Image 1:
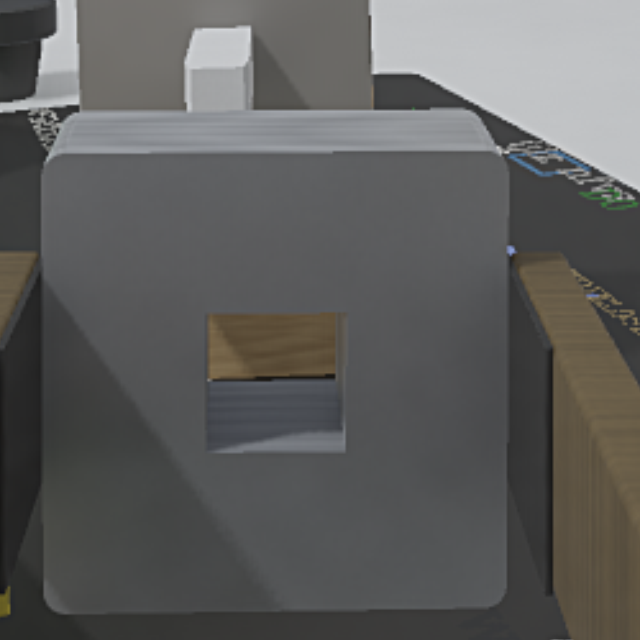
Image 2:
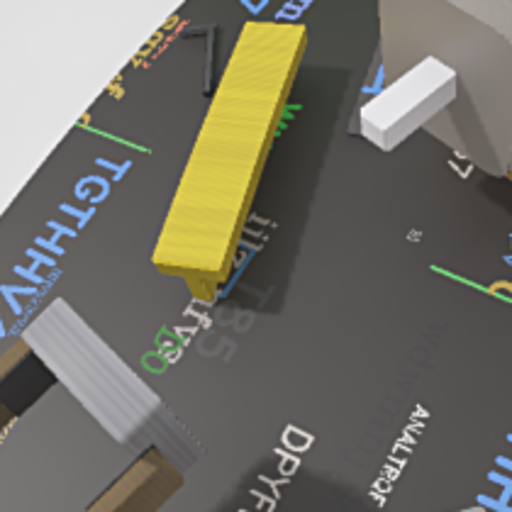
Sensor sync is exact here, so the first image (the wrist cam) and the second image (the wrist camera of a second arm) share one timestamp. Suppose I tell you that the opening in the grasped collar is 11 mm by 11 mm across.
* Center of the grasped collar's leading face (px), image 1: [272, 318]
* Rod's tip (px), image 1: [217, 94]
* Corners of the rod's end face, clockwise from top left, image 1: [190, 68], [243, 66], [245, 120], [192, 121]
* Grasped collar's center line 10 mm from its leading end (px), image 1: [275, 370]
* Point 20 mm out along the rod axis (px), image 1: [211, 129]
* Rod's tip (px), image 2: [372, 132]
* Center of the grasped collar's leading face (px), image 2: [134, 377]
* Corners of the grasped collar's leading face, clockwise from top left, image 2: [57, 293], [163, 401], [207, 452], [112, 357]
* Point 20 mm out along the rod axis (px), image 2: [315, 179]
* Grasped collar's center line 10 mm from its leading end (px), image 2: [103, 408]
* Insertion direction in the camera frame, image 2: [0.68, -0.67, 0.30]
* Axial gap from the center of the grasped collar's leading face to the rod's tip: 84.5 mm
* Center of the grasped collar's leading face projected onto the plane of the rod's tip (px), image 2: [395, 148]
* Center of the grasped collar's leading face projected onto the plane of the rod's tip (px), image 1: [273, 92]

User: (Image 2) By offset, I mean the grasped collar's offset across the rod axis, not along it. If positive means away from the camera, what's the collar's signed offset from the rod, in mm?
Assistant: -4.3 mm

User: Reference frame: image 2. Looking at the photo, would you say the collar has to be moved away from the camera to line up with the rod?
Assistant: Yes

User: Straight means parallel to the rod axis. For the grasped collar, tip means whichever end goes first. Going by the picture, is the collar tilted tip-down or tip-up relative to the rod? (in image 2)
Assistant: tip-up

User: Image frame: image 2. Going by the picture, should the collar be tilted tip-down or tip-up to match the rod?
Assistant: tip-down

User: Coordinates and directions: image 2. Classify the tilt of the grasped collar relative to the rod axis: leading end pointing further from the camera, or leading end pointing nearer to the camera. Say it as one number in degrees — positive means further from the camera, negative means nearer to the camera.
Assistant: -1

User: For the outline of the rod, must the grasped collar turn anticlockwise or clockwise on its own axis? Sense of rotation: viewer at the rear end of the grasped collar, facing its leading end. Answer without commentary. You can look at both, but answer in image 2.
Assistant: Anticlockwise

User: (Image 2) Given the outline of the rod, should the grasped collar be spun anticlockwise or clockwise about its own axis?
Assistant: Anticlockwise

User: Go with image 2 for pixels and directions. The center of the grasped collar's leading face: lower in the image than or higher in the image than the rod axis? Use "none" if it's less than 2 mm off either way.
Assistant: Lower

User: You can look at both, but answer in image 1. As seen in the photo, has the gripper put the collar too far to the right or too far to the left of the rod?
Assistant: It has put it too far to the right.

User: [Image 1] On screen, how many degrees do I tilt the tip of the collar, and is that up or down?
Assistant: 2°, down

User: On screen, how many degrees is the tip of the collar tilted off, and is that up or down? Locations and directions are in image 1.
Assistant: 2°, up
